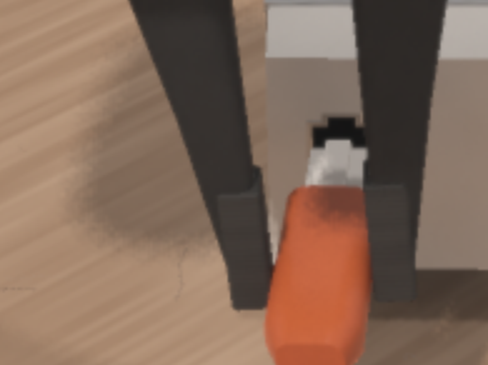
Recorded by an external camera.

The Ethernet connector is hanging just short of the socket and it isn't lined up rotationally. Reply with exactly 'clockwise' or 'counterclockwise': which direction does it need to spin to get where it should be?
clockwise

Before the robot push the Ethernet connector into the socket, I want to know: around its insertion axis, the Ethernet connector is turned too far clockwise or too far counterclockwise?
Too far counterclockwise

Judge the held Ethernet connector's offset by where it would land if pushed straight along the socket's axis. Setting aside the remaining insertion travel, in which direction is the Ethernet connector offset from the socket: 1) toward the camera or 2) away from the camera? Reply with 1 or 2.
1

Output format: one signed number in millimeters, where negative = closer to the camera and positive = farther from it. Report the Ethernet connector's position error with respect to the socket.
-2.1

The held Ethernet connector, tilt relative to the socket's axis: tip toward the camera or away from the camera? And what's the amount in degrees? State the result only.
Toward, 5°

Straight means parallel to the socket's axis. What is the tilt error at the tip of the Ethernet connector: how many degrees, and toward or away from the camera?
5° toward the camera

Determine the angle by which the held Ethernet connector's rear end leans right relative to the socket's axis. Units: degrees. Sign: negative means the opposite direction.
-6

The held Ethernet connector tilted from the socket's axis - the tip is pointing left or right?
Right
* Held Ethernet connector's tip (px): x=340, y=159
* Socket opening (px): x=341, y=140
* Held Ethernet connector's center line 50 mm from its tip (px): x=313, y=338
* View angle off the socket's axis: 35°
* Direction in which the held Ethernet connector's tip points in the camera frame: [0.14, -0.56, 0.81]
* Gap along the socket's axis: 9.6 mm
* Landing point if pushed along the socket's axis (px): x=341, y=132
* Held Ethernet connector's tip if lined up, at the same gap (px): x=341, y=168
